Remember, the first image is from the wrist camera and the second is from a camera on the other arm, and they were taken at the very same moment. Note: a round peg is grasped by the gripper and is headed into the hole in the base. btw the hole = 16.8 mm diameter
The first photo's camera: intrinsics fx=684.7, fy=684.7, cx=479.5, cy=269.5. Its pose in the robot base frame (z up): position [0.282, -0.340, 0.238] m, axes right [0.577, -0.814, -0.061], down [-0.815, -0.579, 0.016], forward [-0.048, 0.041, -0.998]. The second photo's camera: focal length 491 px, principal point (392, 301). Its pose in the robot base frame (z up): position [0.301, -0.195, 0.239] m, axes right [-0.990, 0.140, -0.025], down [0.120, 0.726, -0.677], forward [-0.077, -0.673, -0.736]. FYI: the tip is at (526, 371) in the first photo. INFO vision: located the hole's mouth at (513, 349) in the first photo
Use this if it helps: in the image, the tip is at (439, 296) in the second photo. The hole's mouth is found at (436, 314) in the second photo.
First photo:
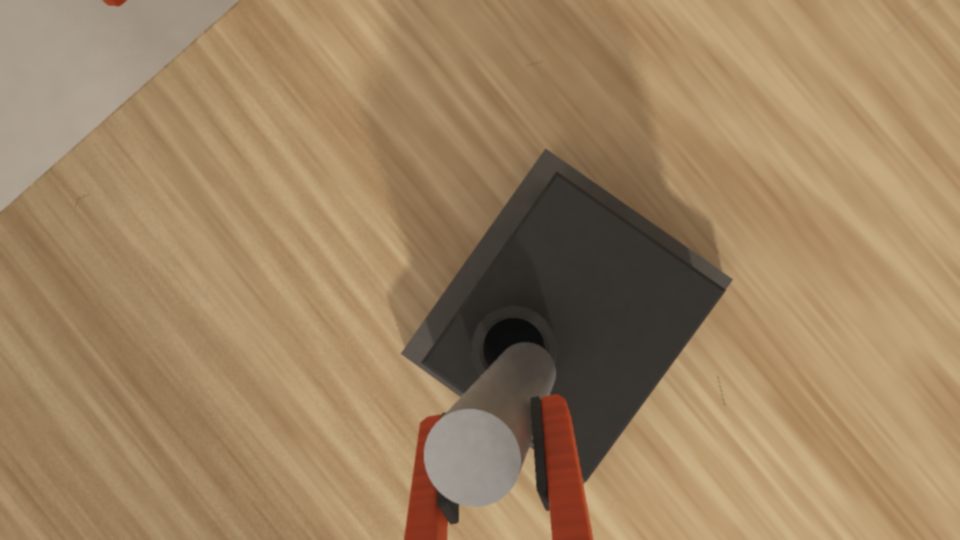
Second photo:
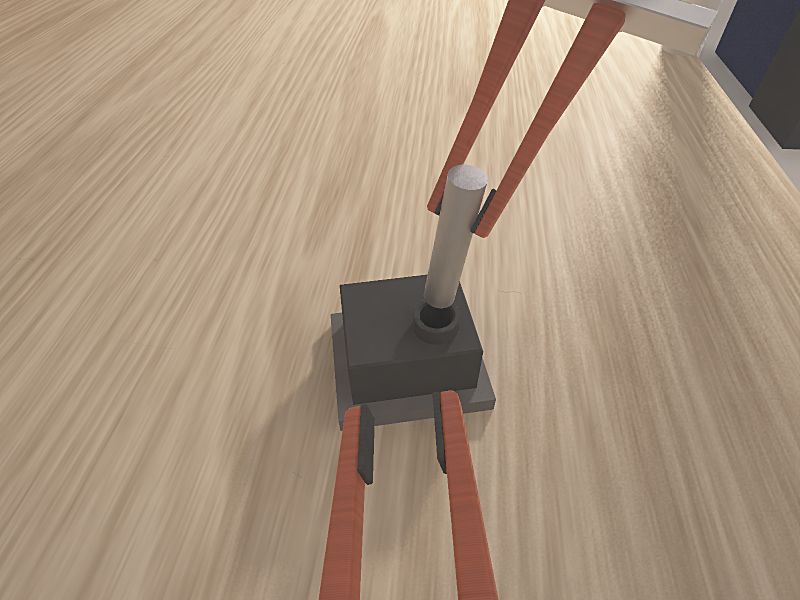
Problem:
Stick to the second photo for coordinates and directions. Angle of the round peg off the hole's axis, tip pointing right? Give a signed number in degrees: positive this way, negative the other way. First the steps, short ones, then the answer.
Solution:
Tip at (439, 296)
50 mm back along its center line: (457, 220)
If it were straight, that would be at (444, 214)
The difference has a component of 13.1 px right
At about 2.4 px/mm, that's 13.1 / 2.4 = 5.5 mm
Its rear end leans asin(5.5 / 50) = 6° that way, so its tip points left
Answer: -6

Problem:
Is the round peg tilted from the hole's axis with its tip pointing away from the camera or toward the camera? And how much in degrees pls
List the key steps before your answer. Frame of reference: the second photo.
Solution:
If it were straight, the round peg would be seen about 43° from end-on
It's seen about 40° from end-on
Its rear end leans 43 - 40 = 3° toward the camera, so its tip points away from the camera
Answer: away, 3°

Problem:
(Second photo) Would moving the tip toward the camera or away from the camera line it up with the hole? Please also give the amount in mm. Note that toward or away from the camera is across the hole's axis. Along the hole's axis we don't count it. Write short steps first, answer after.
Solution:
Tip at (439, 296), hole at (436, 314)
Gap along the axis ≈ 7.0 mm
Pushed straight in, it lands at (438, 305)
Its miss has a component of 8.7 px away from the camera
Scale that way ≈ 1.48 px/mm
Offset = 8.7 / 1.48 = 5.9 mm
Answer: toward, 5.9 mm
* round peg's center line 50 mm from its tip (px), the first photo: (494, 421)
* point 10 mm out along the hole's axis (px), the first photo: (513, 354)
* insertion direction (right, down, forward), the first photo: [0.06, -0.02, 1.00]
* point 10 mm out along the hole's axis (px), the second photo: (437, 300)
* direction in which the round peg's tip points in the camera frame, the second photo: [-0.08, 0.62, 0.78]
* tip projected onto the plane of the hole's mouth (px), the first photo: (525, 367)

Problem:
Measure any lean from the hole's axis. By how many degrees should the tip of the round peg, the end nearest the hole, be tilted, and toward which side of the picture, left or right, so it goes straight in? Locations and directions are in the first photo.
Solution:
7° to the left

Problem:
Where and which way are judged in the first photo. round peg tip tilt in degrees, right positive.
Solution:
7
